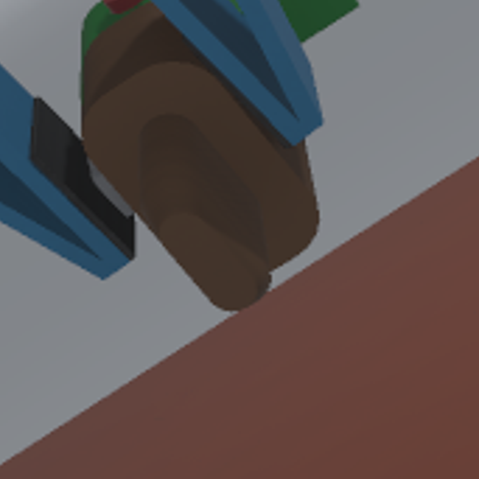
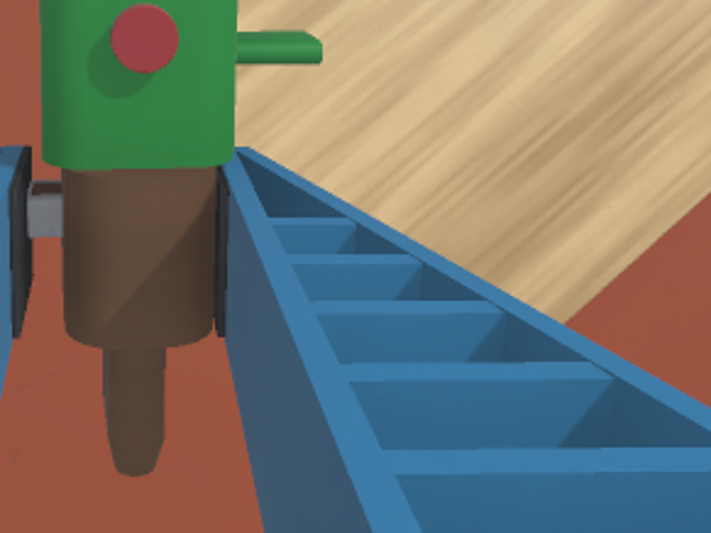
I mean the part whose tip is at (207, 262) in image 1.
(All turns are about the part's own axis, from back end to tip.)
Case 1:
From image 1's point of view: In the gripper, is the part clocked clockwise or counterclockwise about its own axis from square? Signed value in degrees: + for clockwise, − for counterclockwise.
4

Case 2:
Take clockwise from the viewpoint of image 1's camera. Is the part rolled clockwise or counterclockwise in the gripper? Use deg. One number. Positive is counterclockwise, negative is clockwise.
-4

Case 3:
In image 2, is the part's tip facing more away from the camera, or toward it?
Away

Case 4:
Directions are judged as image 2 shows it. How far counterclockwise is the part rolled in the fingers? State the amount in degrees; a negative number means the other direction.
4
